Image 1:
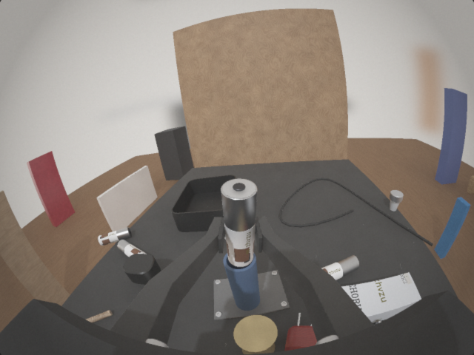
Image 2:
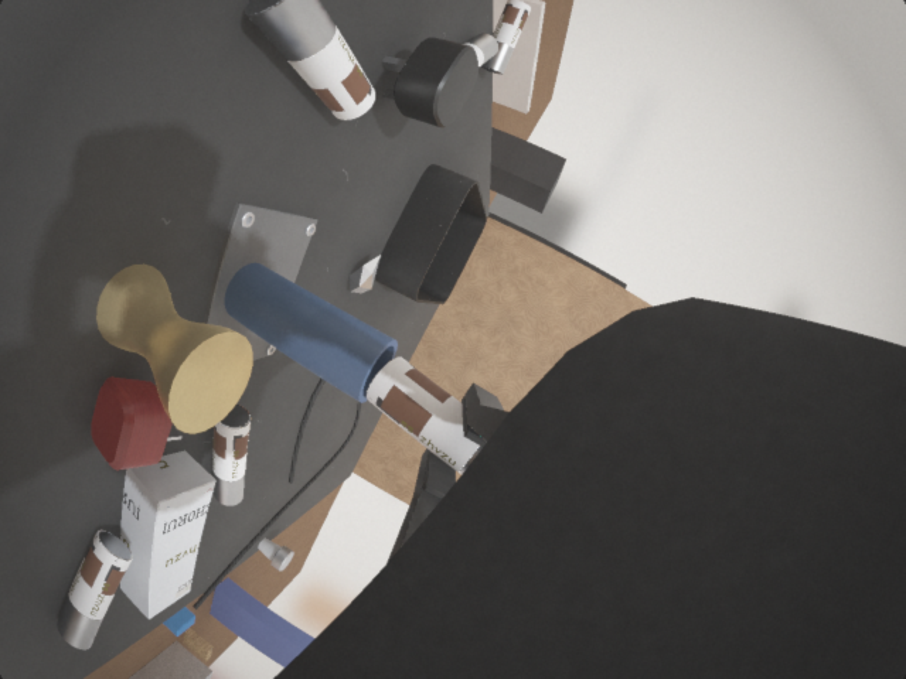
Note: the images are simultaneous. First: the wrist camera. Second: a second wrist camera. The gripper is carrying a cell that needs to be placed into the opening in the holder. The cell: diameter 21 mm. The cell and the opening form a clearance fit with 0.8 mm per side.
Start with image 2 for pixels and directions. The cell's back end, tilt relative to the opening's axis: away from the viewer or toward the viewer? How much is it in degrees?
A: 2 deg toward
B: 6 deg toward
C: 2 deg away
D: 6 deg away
B
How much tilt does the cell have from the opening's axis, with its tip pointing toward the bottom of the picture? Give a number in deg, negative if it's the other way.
-9
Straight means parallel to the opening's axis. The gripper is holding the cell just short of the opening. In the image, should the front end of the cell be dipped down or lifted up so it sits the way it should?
down
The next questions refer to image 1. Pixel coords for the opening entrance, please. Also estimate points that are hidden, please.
(239, 259)
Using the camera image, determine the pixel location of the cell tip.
(240, 256)
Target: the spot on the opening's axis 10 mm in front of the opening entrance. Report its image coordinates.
(237, 251)
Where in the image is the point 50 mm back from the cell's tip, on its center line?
(239, 213)
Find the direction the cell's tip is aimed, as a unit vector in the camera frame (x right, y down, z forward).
[0.02, 0.85, 0.53]
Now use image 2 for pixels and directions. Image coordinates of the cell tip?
(384, 378)
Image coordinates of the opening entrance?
(378, 371)
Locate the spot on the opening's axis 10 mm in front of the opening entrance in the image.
(401, 384)
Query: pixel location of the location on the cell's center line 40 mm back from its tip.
(468, 443)
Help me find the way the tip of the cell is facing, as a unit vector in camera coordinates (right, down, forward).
[-0.79, -0.56, 0.24]
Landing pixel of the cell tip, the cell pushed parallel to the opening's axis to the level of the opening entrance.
(377, 374)
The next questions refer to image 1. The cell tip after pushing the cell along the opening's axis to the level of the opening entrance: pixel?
(241, 258)
